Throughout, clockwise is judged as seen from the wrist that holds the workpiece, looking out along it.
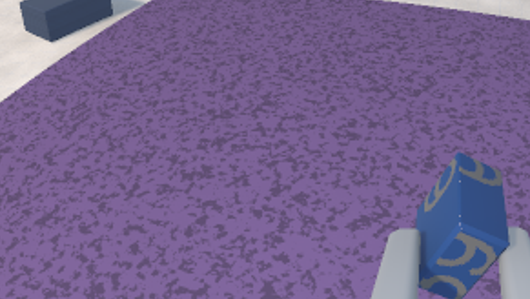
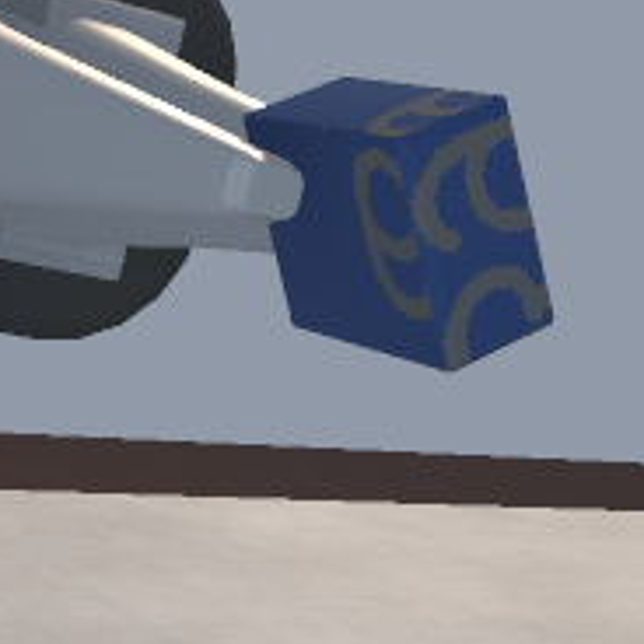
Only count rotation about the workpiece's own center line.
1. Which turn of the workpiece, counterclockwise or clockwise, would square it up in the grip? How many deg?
counterclockwise, 31 deg
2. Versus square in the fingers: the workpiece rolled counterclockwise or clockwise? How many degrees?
clockwise, 31 deg
